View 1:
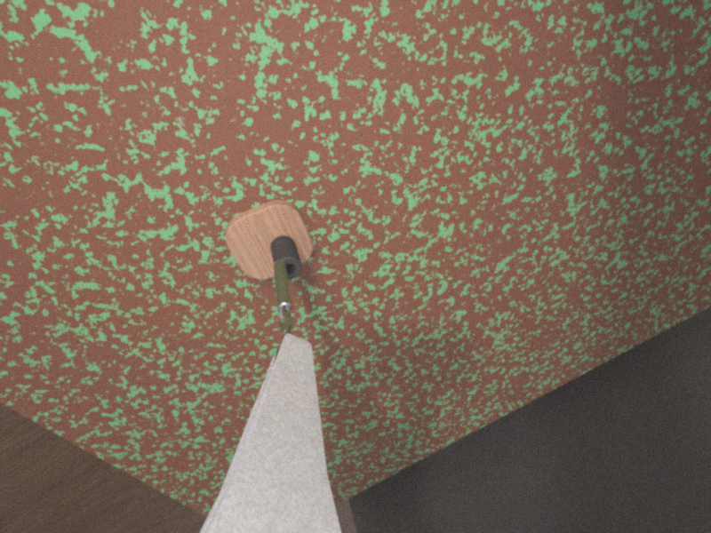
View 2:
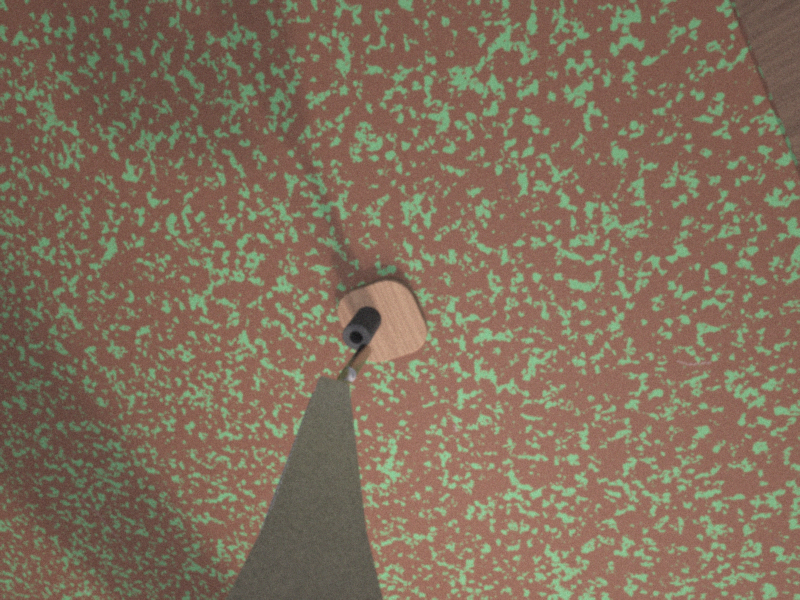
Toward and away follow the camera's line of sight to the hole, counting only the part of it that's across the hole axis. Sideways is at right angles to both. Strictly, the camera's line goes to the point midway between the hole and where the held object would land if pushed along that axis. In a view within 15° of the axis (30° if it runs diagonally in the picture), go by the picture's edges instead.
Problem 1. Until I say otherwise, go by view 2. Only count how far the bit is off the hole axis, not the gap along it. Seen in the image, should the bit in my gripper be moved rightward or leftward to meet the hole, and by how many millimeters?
Leftward, 6 mm
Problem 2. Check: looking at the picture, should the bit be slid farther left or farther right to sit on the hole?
Farther left
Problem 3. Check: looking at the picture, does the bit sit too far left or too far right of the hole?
Too far right
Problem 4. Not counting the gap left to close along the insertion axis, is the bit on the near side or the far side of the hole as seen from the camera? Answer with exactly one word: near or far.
far
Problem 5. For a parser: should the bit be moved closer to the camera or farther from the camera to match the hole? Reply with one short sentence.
It should be moved closer to the camera.
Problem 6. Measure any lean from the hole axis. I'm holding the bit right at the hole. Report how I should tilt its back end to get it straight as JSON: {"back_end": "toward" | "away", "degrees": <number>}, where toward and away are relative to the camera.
{"back_end": "away", "degrees": 8}
